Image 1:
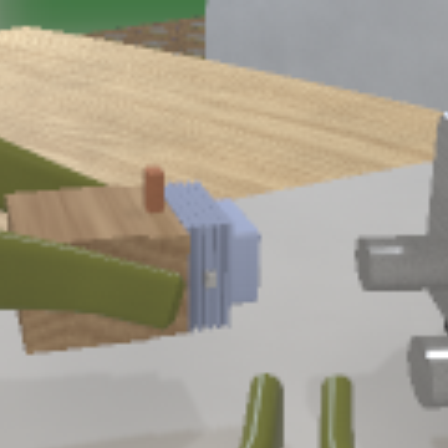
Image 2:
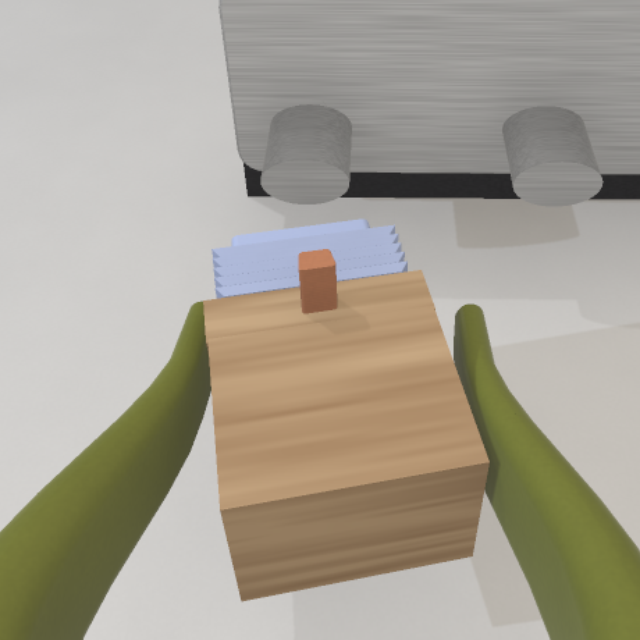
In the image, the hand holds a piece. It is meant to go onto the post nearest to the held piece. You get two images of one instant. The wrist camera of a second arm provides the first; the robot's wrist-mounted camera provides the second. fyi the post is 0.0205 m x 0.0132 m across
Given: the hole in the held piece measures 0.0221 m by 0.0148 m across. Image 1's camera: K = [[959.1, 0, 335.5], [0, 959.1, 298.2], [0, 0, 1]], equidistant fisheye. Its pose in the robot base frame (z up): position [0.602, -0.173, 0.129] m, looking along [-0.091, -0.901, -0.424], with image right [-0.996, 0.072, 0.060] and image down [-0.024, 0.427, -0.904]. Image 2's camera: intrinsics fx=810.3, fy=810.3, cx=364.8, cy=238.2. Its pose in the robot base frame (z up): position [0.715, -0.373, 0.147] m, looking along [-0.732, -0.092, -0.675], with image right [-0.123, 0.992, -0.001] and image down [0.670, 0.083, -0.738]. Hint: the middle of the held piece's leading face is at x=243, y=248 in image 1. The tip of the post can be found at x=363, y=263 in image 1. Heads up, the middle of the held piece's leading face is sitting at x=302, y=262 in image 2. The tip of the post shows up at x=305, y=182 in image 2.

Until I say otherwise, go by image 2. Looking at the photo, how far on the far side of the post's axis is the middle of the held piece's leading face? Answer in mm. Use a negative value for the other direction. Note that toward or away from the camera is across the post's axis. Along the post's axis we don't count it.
-5.9
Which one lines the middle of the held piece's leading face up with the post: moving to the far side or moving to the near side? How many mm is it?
5.9 mm to the far side
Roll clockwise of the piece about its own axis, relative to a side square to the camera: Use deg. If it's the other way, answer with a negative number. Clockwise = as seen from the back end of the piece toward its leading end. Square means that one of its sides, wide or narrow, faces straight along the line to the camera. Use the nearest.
5
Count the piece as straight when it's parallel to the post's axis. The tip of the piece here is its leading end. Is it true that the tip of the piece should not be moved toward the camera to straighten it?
No
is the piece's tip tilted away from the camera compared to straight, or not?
yes
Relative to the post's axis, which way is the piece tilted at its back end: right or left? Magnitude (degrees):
12° right
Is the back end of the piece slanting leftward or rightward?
It slants rightward.
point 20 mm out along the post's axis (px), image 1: x=288, y=264
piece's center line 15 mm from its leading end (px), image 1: x=186, y=253
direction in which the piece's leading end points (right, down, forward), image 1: [0.92, -0.10, 0.37]
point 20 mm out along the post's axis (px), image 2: x=298, y=241
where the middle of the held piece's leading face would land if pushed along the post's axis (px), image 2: x=312, y=163
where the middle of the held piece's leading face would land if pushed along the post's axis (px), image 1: x=366, y=246
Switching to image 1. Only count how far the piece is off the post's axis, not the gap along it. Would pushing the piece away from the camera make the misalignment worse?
No
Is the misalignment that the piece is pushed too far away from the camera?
No
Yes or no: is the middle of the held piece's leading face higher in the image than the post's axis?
yes
